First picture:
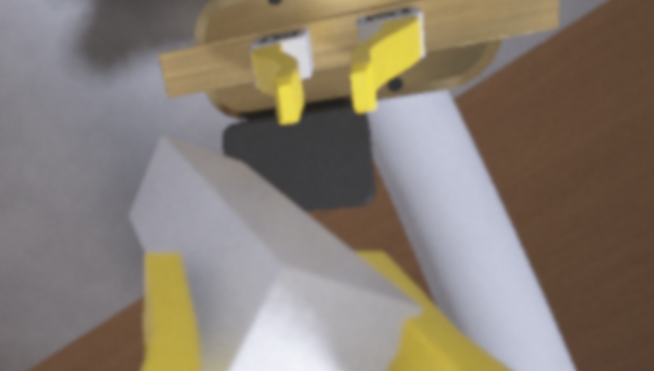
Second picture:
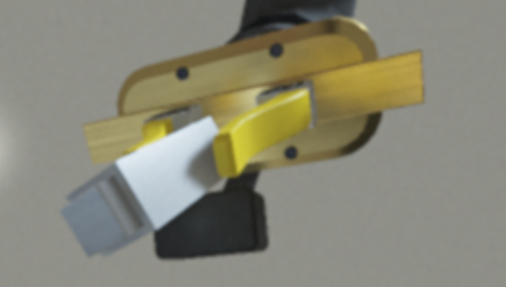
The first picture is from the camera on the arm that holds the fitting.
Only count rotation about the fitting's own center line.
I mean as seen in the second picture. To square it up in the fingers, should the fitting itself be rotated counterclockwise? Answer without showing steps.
no
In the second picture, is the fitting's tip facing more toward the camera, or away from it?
toward
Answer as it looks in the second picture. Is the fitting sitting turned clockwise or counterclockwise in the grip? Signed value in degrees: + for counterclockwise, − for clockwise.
21.0
